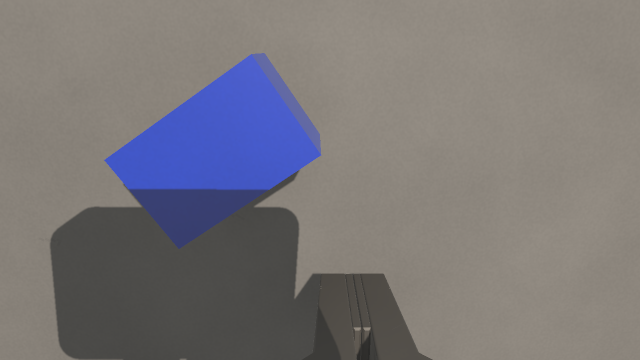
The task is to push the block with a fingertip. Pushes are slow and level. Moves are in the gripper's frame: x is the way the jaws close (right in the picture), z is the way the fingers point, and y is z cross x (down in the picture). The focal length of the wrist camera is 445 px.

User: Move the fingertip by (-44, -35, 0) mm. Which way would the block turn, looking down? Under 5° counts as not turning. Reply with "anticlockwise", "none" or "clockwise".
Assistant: clockwise

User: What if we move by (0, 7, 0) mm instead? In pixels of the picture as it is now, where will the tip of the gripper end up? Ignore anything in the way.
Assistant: (350, 337)
